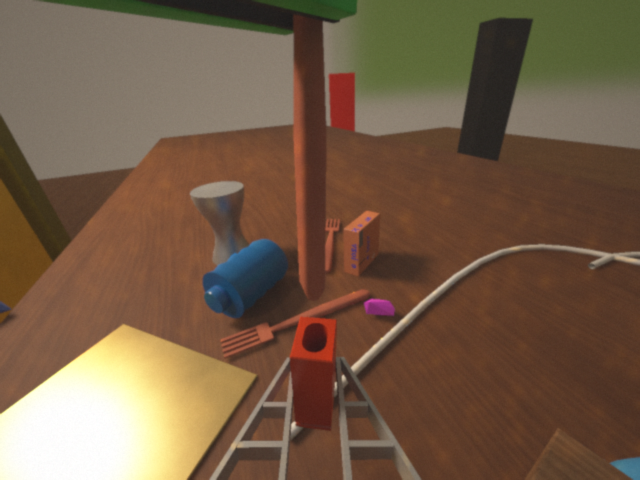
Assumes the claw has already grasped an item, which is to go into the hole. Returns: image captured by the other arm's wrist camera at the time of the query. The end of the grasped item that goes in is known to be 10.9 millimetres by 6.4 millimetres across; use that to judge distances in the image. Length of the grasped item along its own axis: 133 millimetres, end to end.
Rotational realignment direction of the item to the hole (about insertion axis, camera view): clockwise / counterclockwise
clockwise

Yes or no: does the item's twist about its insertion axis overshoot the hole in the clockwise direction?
No
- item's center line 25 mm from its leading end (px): (310, 219)

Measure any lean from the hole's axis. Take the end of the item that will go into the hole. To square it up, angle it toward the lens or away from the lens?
Away from the lens
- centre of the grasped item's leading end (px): (312, 294)
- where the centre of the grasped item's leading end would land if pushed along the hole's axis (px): (313, 333)
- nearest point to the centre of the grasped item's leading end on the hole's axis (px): (314, 296)

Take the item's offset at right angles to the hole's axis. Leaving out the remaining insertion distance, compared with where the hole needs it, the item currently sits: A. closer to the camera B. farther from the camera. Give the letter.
B

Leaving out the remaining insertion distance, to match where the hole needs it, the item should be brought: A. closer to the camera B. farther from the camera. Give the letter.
A

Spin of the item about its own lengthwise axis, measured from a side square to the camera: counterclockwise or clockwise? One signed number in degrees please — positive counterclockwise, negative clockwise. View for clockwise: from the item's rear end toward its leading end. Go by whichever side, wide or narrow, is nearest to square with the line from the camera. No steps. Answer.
17
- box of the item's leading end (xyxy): [304, 288, 319, 300]

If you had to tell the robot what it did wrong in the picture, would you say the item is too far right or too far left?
I'd say it's too far left.

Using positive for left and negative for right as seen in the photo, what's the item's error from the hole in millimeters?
+0.7 mm
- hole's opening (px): (315, 336)

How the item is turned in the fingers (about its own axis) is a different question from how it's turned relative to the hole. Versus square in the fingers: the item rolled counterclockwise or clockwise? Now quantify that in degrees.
22° clockwise
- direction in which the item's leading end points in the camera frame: [0.00, 0.90, 0.44]

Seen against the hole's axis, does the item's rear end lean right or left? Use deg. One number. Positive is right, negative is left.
0
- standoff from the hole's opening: 17.3 mm
